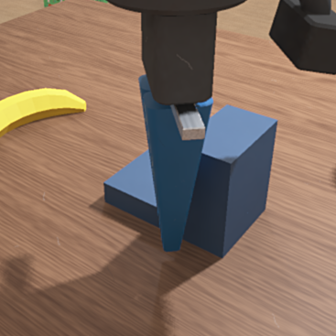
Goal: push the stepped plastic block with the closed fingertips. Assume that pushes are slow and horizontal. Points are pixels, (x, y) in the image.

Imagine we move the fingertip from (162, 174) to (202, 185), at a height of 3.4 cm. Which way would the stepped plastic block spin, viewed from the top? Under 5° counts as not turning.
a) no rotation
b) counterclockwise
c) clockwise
b
